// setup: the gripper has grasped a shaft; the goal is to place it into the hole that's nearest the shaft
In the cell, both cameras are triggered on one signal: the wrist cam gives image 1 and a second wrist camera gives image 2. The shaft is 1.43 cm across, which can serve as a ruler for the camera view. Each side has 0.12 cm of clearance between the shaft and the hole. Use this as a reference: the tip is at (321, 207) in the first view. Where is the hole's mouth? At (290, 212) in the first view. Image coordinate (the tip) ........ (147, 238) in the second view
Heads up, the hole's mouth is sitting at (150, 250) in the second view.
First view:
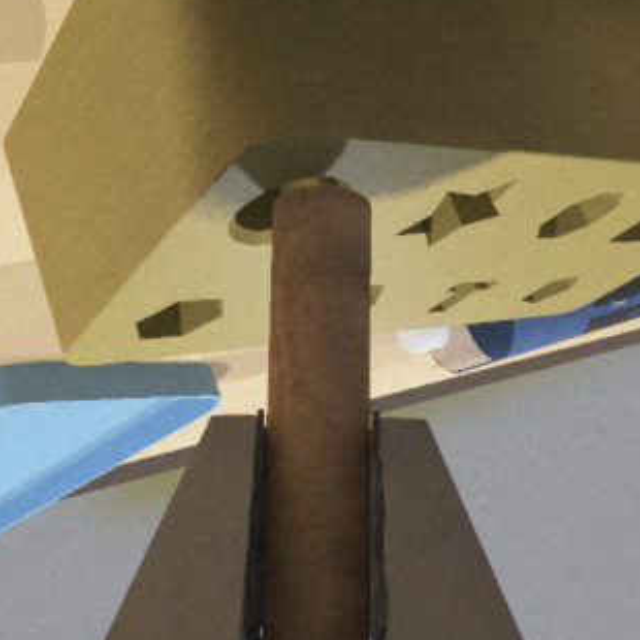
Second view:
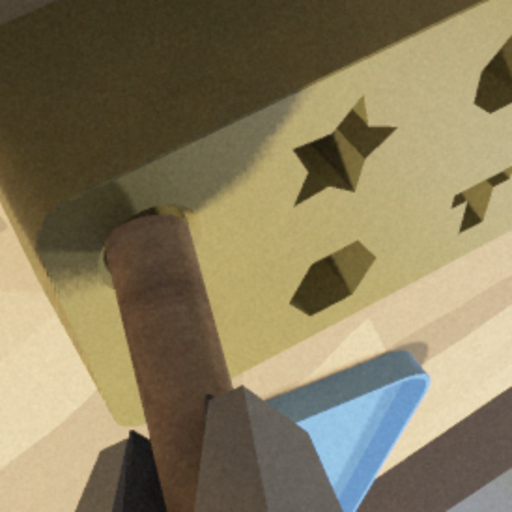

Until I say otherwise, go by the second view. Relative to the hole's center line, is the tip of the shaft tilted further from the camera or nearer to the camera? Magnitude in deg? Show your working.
If it were straight, the shaft would be seen about 51° from end-on
It's seen about 62° from end-on
Its rear end leans 62 - 51 = 11° further from the camera, so its tip points nearer to the camera
So: 11° nearer

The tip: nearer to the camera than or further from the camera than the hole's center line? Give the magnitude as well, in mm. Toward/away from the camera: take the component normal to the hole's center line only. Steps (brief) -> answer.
The second view: tip at (147, 238), hole at (150, 250)
The first view: tip at (321, 207), hole at (290, 212)
Let g be the gap along the axis, d the offset away from the second view's camera, and s the offset to the right in the second view
s ≈ 0.6 mm
In the second view it looks -1.9 mm out along the axis: 0.79 g + 0.62 d = -1.9
In the first view it looks 4.6 mm across the axis (right is positive): -0.51 d + 0.86 s = 4.6
Solving: g = 3.9 mm, d = -8.0 mm
So: 8.0 mm nearer

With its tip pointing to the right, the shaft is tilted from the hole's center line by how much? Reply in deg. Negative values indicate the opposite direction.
17
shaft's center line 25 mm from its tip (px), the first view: (319, 376)
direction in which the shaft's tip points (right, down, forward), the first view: [0.02, -0.98, 0.20]
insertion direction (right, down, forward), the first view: [-0.33, -0.92, 0.22]
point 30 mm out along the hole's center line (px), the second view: (235, 377)
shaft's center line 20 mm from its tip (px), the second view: (175, 350)
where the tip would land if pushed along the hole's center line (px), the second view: (137, 223)
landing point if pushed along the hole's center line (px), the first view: (313, 184)
